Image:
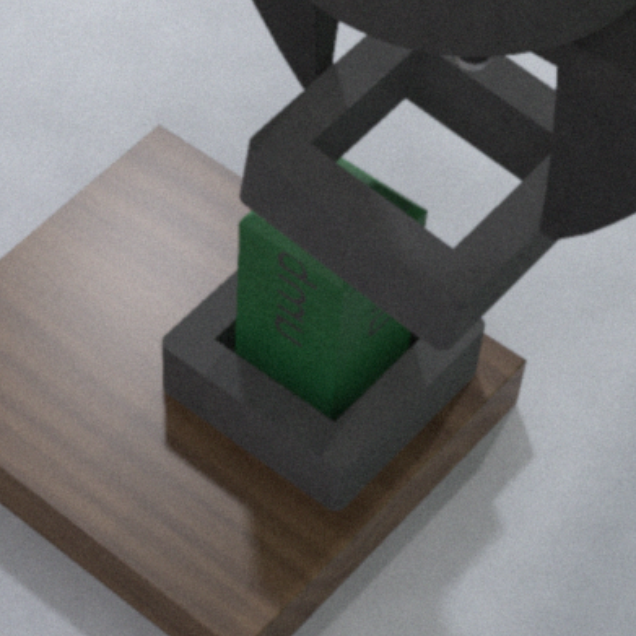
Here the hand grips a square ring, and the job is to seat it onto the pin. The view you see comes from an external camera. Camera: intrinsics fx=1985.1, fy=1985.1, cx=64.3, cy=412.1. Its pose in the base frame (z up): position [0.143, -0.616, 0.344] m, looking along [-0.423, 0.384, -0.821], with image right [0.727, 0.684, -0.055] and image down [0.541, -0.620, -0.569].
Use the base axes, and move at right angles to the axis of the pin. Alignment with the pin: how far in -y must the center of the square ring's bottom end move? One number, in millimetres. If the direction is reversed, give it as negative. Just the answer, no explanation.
+5.1
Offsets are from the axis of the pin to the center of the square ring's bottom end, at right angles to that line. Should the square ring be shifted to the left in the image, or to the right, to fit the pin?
It should be shifted to the left.
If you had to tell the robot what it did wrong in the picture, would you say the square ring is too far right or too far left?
I'd say it's too far right.
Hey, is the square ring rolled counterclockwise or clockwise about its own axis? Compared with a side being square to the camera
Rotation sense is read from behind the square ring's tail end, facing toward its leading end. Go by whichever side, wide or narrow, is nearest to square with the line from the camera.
clockwise
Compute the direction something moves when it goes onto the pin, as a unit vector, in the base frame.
[0.00, 0.00, -1.00]
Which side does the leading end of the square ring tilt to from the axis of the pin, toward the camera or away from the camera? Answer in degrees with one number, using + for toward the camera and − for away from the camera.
-5
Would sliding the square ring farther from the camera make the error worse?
No
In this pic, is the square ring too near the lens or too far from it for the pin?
Too near
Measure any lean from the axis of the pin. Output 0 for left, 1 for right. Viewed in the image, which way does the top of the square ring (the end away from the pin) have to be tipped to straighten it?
0
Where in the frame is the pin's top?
(333, 209)
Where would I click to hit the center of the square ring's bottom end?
(419, 196)
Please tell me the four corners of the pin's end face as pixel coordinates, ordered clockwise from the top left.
(253, 213), (325, 149), (413, 204), (342, 271)
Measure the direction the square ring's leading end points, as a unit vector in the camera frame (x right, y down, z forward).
[-0.03, 0.49, 0.87]
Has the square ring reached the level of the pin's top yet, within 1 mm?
no
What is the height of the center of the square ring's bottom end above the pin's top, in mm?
10.5
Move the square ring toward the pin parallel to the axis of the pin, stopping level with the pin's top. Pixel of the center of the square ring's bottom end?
(414, 233)
